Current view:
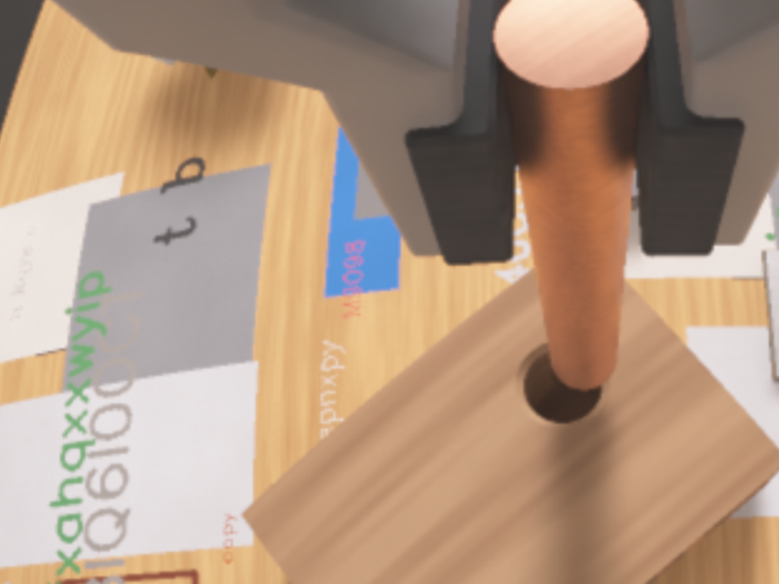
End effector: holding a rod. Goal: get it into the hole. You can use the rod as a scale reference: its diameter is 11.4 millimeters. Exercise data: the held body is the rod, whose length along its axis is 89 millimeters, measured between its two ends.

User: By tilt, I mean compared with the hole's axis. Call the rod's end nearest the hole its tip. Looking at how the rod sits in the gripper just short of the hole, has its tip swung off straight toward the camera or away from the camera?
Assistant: Its tip has swung 3° away from the camera.

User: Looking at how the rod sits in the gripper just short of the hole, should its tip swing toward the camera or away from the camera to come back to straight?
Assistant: Its tip should swing 3° toward the camera.

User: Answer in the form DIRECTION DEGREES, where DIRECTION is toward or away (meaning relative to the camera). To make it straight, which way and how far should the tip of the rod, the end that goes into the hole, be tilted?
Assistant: toward 3

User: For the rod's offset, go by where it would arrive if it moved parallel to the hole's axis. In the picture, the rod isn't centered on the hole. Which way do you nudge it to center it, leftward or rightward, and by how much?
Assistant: Leftward, 4 mm

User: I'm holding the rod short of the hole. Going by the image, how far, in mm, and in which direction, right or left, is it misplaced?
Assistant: 4 mm, right

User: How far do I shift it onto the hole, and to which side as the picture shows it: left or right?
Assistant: 4 mm to the left

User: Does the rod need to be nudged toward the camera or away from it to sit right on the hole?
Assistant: Toward it

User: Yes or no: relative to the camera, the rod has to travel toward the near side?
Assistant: Yes

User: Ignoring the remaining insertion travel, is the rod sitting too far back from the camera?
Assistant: Yes.
